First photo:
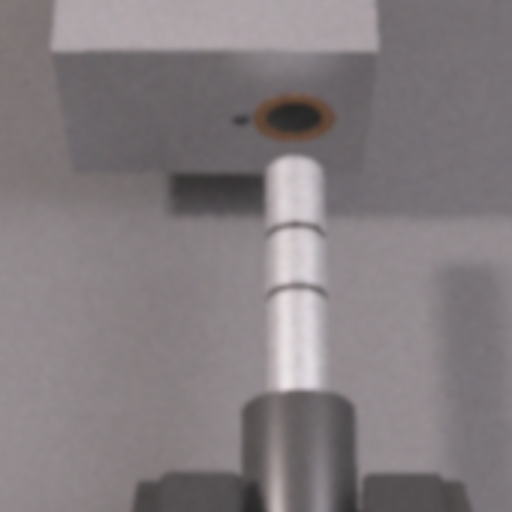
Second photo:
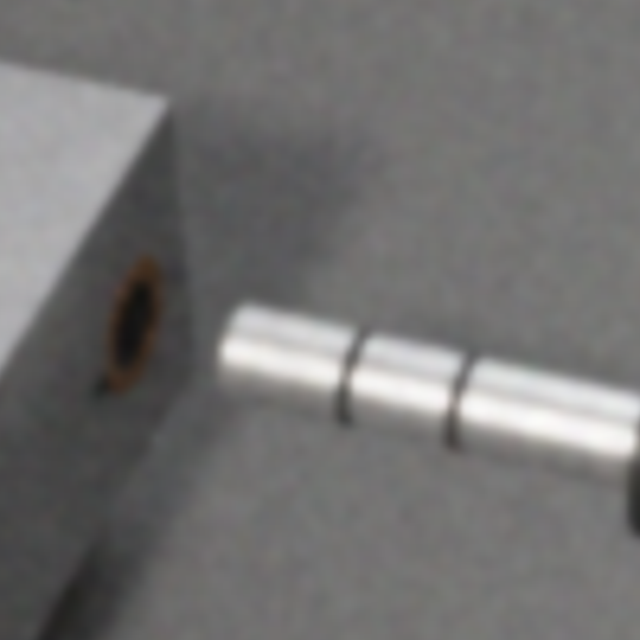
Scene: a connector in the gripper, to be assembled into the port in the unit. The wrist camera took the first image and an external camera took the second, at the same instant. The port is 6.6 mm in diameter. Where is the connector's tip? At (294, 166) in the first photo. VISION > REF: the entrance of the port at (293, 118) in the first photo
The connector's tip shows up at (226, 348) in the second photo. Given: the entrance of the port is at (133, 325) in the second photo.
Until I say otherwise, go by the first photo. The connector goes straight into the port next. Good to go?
Yes. It's lined up and straight, so guide it straight in.
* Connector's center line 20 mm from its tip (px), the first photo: (297, 325)
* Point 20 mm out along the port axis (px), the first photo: (296, 269)
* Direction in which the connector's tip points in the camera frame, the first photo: [0.01, -0.92, 0.39]
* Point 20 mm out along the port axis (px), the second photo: (415, 390)
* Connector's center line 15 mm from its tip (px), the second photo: (438, 397)
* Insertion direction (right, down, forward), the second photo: [-0.94, -0.20, 0.26]
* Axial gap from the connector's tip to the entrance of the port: 6.6 mm
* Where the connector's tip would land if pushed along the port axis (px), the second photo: (134, 326)
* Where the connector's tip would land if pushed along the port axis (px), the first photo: (293, 119)
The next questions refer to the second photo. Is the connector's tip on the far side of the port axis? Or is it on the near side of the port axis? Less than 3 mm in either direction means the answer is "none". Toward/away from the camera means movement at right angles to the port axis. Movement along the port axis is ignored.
none
